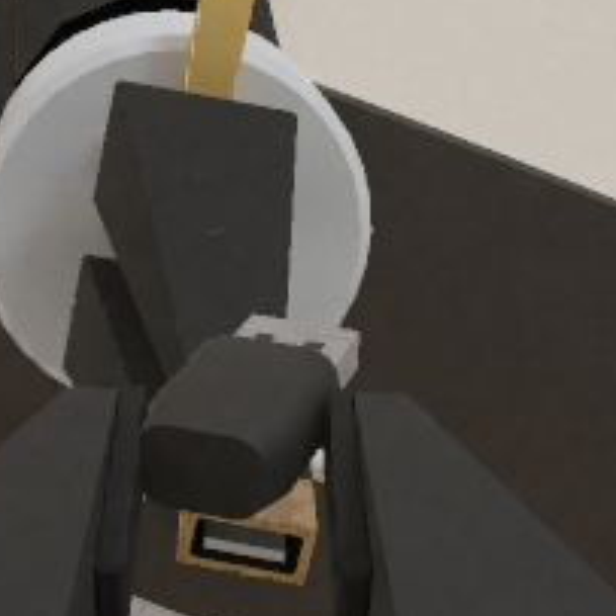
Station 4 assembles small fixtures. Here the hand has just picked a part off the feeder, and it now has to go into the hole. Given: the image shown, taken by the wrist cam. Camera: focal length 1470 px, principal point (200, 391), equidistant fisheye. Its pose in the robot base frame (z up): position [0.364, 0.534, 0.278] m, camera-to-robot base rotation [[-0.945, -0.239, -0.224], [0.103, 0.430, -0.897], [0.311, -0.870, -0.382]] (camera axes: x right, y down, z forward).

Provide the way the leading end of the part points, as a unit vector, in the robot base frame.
[-0.43, -0.89, 0.13]
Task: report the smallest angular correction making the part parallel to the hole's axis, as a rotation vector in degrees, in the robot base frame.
[9, -2, 17]
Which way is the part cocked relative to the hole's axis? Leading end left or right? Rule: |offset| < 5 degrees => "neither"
Right
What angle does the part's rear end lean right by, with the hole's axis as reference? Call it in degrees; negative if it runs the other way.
-19
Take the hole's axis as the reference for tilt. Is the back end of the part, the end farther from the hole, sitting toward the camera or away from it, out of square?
Away from it
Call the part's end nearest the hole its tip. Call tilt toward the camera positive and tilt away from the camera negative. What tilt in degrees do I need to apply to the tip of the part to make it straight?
-2°
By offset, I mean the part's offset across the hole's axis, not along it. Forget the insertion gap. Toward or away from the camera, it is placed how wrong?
Too much toward the camera
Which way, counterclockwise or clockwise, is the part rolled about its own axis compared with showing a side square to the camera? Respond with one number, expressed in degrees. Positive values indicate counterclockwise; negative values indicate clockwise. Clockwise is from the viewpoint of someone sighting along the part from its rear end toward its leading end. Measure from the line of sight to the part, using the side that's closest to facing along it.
32
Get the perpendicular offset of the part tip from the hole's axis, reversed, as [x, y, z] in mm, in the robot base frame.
[-2.7, 1.1, -27.5]
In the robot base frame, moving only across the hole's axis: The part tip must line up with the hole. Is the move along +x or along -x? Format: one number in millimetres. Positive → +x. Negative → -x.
-2.7
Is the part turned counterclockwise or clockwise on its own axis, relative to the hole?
Counterclockwise
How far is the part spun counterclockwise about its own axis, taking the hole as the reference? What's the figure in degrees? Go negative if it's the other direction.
10
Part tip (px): (304, 341)
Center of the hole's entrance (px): (246, 546)
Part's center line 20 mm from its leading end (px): (242, 418)
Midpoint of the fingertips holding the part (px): (235, 421)
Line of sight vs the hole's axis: 28 degrees
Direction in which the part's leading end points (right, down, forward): [0.35, -0.39, 0.85]
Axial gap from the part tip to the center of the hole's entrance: 4.6 mm
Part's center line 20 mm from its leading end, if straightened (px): (312, 413)
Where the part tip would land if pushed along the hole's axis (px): (303, 326)
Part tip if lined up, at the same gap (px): (246, 565)
